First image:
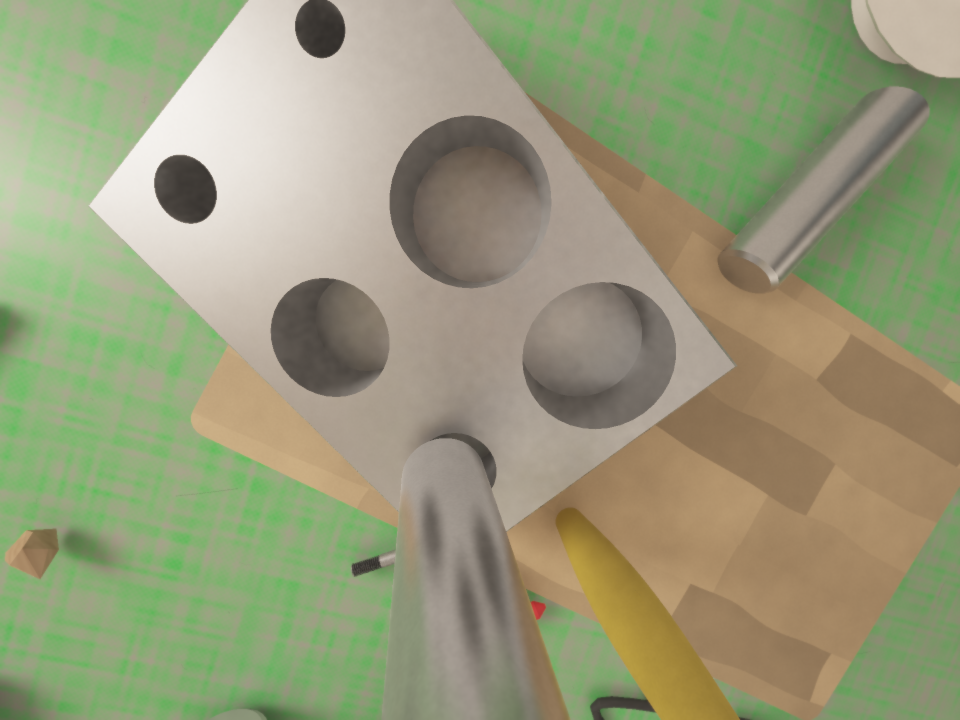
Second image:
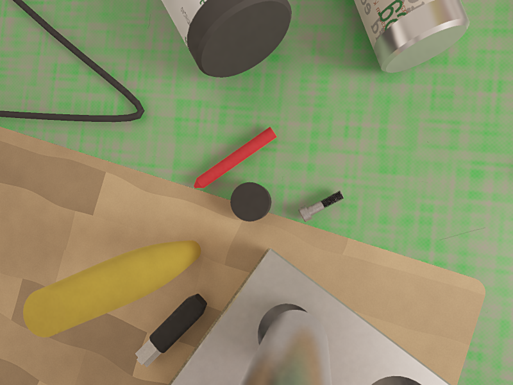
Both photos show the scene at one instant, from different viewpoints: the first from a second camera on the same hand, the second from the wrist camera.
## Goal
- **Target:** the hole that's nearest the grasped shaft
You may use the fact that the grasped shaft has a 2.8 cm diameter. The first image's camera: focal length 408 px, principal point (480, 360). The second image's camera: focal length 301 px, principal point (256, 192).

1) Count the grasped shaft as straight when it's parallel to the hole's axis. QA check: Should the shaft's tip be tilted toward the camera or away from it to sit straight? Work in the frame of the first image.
The tip should be tilted 5.3° toward the camera.
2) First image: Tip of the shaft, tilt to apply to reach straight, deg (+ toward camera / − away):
5.3°
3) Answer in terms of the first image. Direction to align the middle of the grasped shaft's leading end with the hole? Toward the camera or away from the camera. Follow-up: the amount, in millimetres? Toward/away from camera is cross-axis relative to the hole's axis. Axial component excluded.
away, 1 mm
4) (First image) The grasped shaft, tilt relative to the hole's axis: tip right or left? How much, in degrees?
left, 10.7°
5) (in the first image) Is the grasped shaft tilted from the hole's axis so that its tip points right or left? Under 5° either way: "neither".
left
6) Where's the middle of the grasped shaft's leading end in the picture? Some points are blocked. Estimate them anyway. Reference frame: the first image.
(443, 474)
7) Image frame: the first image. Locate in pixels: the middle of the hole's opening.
(456, 470)
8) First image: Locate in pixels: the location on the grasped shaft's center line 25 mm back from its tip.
(448, 515)
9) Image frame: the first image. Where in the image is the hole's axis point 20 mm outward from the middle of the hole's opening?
(448, 503)
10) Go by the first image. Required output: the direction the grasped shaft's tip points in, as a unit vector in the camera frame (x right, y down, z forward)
[-0.15, -0.20, 0.97]
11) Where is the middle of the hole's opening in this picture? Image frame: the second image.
(287, 335)
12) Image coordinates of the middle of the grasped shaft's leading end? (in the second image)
(297, 340)
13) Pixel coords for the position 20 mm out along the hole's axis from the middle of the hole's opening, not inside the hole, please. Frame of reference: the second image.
(291, 346)
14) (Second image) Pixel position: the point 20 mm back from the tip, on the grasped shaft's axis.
(293, 357)
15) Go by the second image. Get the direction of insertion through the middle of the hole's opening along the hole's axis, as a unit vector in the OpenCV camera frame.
[0.01, 0.22, 0.98]
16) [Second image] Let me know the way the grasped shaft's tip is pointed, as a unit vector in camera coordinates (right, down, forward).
[0.20, 0.13, 0.97]
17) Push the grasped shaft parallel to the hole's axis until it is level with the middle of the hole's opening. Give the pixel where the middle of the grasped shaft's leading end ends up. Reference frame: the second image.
(295, 337)
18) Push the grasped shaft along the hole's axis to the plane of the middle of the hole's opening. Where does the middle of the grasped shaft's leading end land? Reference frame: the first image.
(445, 466)
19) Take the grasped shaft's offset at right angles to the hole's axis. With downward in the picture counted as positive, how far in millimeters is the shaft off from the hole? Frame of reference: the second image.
+1 mm
